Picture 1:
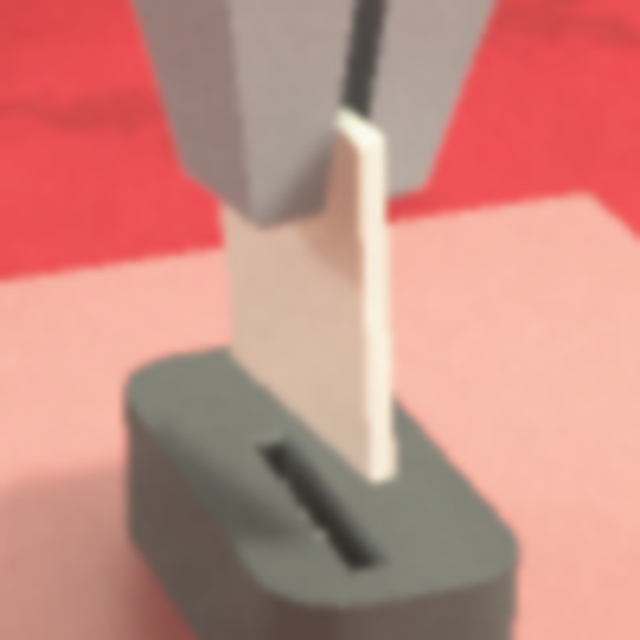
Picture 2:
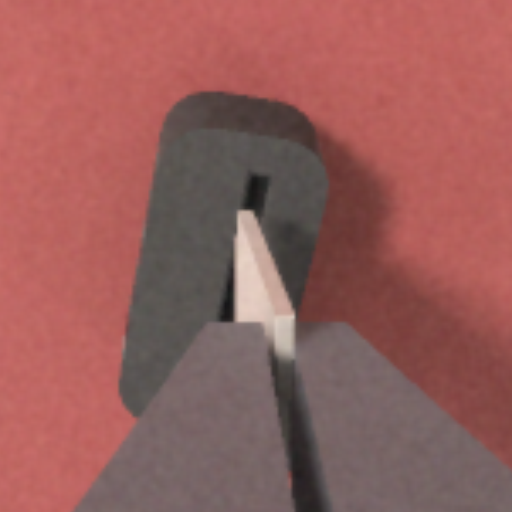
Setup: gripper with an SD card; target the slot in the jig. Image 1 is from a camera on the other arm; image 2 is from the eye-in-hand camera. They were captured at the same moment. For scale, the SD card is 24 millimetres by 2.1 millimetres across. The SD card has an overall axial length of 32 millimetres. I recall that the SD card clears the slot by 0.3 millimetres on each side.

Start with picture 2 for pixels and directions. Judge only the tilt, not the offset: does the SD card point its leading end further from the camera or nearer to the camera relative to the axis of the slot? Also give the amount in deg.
3.4 degrees further

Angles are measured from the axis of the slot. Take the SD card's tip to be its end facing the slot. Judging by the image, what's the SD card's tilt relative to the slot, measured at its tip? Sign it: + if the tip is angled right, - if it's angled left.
-6.5°

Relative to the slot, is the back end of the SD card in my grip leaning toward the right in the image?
Yes

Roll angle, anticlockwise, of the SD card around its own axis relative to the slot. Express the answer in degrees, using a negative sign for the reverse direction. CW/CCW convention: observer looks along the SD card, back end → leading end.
9.8

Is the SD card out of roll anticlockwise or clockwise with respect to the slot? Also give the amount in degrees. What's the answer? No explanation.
9.8 degrees anticlockwise

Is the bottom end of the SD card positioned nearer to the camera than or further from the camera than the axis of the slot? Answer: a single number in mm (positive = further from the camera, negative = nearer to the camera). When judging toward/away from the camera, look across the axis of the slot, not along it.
1.7
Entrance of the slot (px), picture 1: (315, 498)
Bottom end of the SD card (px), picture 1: (310, 415)
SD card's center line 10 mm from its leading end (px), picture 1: (304, 316)
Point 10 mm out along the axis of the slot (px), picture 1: (317, 396)
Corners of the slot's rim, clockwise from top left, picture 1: (253, 440), (281, 435), (381, 561), (352, 567)
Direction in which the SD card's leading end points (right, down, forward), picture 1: [0.07, 0.73, 0.68]
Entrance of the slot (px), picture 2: (244, 256)
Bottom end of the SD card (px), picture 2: (243, 291)
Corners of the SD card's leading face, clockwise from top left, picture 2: (236, 210), (252, 209), (249, 367), (234, 368)
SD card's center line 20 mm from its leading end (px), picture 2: (266, 361)
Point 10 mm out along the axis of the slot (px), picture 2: (246, 290)
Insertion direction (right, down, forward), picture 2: [0.02, -0.28, 0.96]
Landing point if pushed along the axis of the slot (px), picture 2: (241, 266)
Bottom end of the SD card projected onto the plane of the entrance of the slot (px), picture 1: (308, 489)

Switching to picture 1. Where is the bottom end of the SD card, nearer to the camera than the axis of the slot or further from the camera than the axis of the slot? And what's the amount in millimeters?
1.6 mm further

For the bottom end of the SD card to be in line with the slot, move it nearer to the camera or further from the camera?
Nearer
